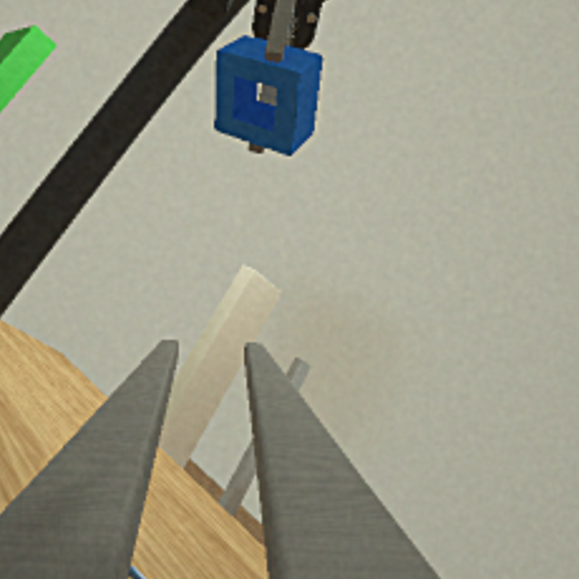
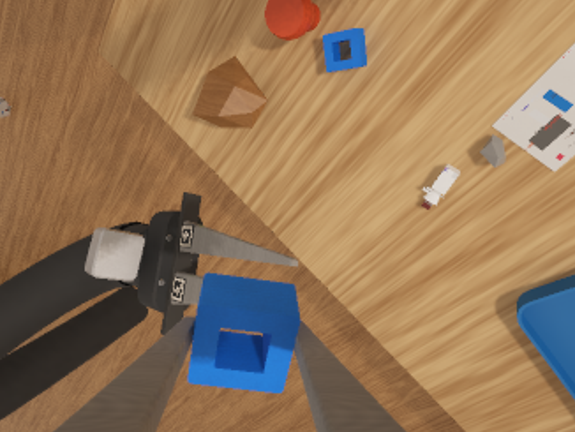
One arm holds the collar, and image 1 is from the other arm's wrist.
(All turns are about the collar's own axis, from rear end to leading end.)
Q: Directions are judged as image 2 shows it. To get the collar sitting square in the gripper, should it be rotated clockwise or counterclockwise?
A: Counterclockwise
